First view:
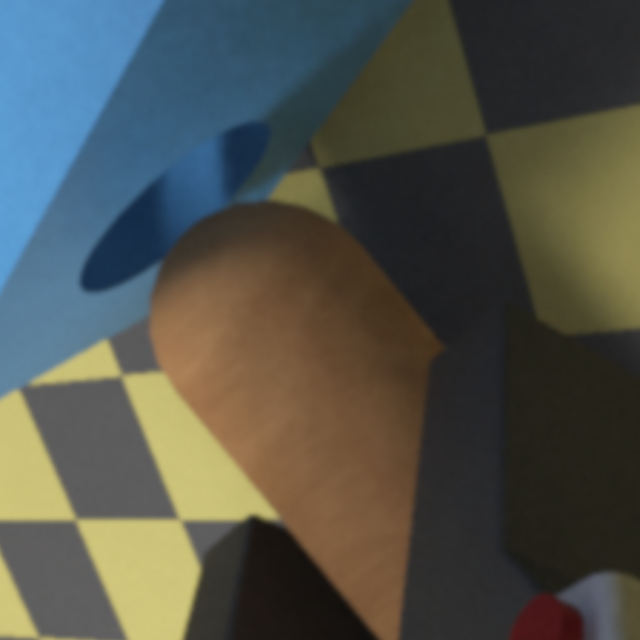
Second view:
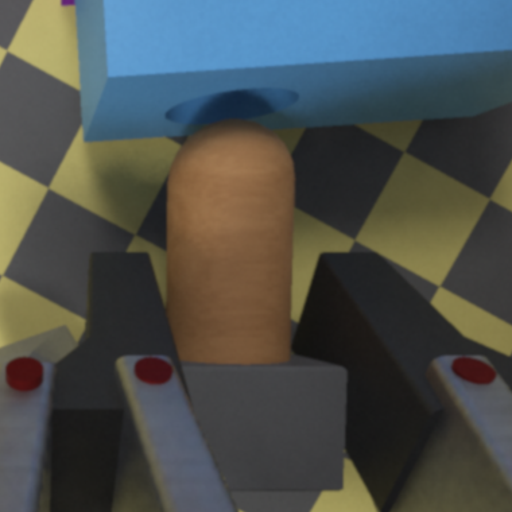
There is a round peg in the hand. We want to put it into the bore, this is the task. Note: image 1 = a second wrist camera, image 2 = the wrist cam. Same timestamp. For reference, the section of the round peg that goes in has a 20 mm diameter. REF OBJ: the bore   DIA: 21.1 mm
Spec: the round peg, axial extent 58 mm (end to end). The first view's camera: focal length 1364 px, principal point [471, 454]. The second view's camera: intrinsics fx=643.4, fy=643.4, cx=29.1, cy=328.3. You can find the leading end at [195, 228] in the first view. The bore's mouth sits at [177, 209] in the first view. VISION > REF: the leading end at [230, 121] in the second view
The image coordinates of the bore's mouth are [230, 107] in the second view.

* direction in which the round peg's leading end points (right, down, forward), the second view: [0.00, -1.00, -0.06]
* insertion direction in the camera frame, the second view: [-0.07, -1.00, -0.07]
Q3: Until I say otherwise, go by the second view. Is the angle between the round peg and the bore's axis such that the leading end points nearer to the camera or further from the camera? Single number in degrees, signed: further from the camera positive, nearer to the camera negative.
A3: +1
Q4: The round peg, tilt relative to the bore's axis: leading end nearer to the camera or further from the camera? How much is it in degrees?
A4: 1 degree further
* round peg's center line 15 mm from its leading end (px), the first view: [307, 366]
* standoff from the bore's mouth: 2 mm
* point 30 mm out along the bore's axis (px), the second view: [238, 290]
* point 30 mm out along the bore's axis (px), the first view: [414, 471]
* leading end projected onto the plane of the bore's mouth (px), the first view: [177, 209]
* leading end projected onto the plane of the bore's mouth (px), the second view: [230, 107]
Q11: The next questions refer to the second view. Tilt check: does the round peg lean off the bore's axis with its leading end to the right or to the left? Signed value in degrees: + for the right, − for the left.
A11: +4
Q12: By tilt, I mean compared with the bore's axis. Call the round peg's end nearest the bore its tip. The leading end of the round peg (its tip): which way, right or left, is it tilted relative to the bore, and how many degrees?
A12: Right, 4°
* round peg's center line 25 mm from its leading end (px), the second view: [227, 274]
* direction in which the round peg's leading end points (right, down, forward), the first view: [-0.63, -0.77, -0.05]
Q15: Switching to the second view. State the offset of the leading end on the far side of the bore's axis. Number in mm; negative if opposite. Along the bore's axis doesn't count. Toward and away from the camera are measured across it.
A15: 0
